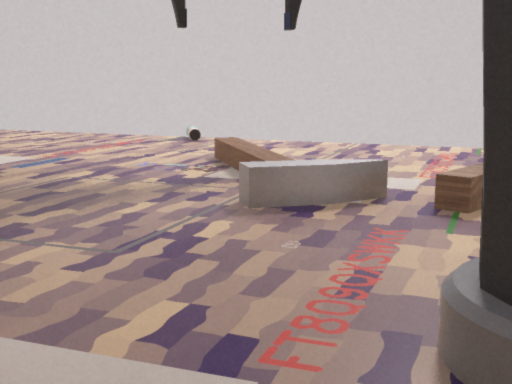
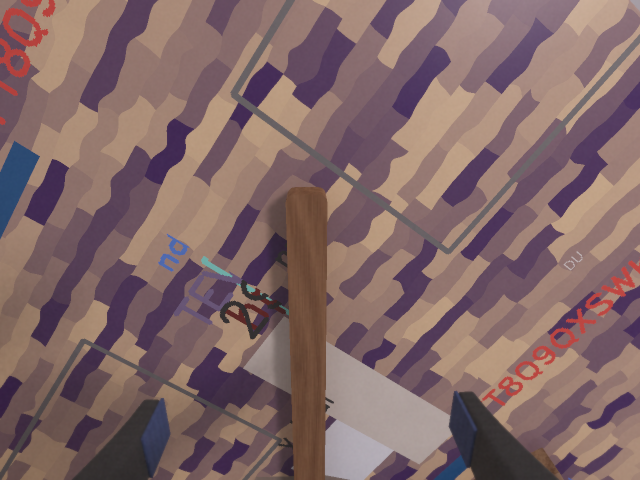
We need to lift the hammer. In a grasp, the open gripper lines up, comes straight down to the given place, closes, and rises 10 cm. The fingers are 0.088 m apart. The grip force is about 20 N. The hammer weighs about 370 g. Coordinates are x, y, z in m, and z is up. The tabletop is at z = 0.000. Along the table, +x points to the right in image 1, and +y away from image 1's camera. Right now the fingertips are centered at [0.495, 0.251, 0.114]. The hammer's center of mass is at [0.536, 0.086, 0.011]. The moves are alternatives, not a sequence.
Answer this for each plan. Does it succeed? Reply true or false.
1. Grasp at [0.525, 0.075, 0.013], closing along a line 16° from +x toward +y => false
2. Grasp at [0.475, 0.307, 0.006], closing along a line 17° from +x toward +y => false
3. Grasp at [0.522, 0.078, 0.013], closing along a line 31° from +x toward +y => true
